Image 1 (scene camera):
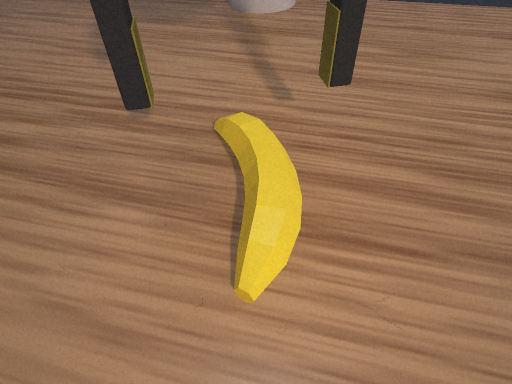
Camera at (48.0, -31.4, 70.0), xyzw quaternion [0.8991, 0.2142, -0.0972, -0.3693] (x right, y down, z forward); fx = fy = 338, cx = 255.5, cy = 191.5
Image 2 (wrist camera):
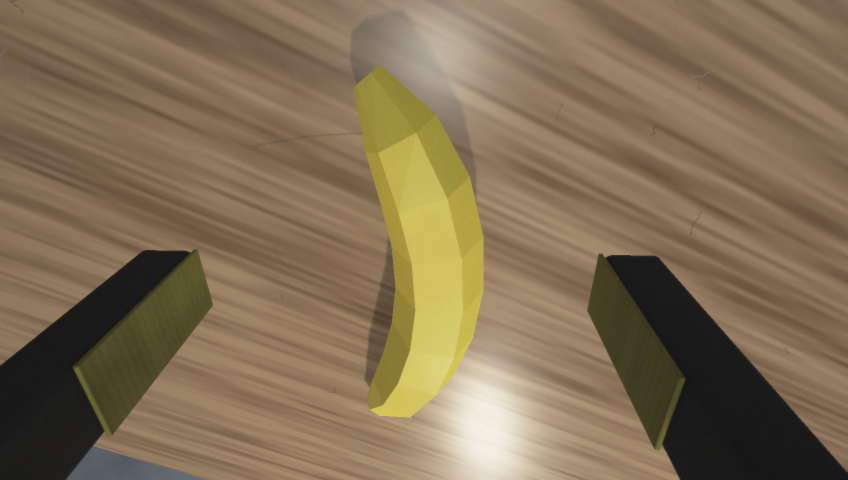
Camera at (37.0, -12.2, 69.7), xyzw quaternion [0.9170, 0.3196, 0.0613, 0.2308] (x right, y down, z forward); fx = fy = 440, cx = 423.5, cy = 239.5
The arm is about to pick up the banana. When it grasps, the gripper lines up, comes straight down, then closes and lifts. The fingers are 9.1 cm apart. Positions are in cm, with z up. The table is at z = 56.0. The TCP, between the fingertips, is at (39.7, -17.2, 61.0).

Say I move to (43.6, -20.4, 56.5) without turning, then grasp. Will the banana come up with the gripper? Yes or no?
Yes

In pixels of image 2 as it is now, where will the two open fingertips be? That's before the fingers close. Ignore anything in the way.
(321, 324) and (562, 328)

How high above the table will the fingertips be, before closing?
0.5 cm

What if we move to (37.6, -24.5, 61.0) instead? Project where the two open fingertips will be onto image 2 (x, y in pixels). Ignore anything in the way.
(35, 406) and (346, 413)

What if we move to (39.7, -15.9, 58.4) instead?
(269, 197) and (599, 199)

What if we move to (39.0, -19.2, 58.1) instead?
(204, 257) and (497, 260)
